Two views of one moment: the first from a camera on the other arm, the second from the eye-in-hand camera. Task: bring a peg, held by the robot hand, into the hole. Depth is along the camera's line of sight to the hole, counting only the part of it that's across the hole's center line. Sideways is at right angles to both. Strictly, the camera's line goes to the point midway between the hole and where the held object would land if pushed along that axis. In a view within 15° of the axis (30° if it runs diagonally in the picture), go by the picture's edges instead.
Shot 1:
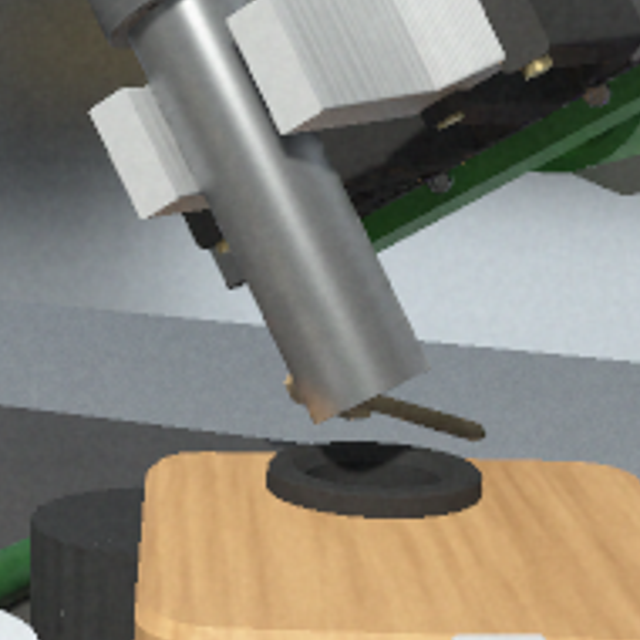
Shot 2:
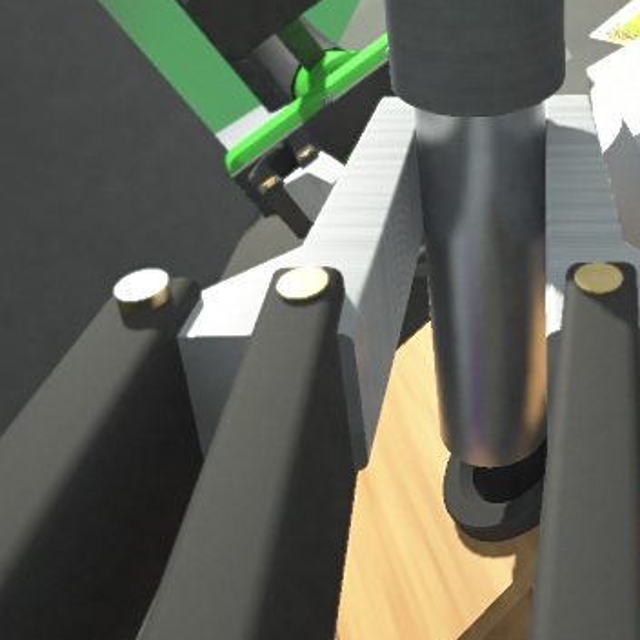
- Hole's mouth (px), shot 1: [374, 466]
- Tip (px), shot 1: [373, 397]
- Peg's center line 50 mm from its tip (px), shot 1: [216, 72]
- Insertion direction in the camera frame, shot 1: [-0.02, 0.96, 0.29]
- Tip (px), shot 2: [494, 421]
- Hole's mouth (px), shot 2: [513, 443]
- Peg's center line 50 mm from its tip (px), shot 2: [482, 145]
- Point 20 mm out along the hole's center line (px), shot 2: [446, 364]
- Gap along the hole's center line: 8.8 mm
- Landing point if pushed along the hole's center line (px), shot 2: [524, 455]
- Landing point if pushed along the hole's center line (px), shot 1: [369, 458]

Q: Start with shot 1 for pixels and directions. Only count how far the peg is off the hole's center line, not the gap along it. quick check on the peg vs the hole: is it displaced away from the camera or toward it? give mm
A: away from the camera, 4.1 mm

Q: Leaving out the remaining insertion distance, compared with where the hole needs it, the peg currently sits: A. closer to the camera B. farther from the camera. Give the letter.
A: B

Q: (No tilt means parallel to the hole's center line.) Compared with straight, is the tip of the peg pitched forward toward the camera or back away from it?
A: The tip is pitched forward toward the camera.

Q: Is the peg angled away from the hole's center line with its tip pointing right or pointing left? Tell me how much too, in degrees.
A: Right, 29 degrees

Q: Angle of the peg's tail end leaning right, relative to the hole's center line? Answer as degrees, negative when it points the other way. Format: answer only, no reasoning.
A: -29

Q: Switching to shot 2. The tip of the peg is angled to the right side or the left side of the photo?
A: It is angled to the left side.

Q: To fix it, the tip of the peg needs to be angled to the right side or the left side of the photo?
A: It needs to be angled to the right side.
